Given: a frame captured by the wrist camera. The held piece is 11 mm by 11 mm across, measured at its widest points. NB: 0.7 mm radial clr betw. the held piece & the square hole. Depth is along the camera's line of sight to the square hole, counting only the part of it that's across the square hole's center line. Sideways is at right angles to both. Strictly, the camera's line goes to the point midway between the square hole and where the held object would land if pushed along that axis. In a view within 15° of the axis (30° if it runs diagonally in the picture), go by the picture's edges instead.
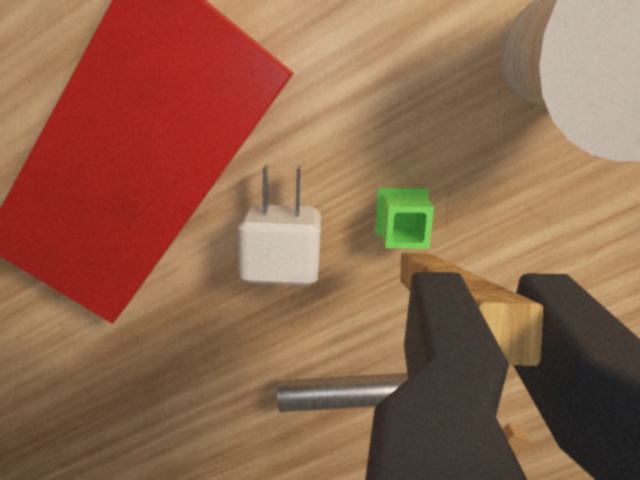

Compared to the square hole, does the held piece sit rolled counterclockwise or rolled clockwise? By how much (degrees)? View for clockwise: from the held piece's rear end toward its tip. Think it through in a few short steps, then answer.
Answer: Across its tip, its midline runs from [415, 283] to [416, 252]
Matched to the square hole, that would run from [415, 283] to [416, 252]
So it's rolled about 0°
So: 0°
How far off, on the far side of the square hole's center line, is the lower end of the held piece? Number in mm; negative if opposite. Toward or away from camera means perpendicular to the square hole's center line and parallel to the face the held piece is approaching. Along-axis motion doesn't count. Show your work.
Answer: Tip at [415, 268], square hole at [409, 227]
Gap along the axis ≈ 16.5 mm
Pushed straight in, it lands at [407, 250]
Its miss has a component of 19.5 px farther from the camera
Scale that way ≈ 2.35 px/mm
Offset = 19.5 / 2.35 = 8.3 mm
So: 8.3
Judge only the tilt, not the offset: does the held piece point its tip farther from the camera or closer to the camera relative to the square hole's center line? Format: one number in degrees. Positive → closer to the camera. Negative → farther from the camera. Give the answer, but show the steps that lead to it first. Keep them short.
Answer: Tip at [415, 268]
50 mm back along its center line: [455, 296]
If it were straight, that would be at [453, 352]
The difference has a component of 45.1 px closer to the camera
At about 3.35 px/mm, that's 45.1 / 3.35 = 13.5 mm
Its rear end leans asin(13.5 / 50) = 16° that way, so its tip points farther from the camera
So: -16
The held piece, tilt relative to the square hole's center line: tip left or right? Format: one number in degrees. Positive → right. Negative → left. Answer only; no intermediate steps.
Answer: -7
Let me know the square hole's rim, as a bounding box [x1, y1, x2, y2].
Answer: [391, 212, 427, 243]
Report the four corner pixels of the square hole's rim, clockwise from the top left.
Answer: [394, 212], [427, 212], [424, 243], [391, 242]
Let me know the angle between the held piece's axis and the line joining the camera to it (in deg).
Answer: 14
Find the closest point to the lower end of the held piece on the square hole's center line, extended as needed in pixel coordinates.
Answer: [417, 244]
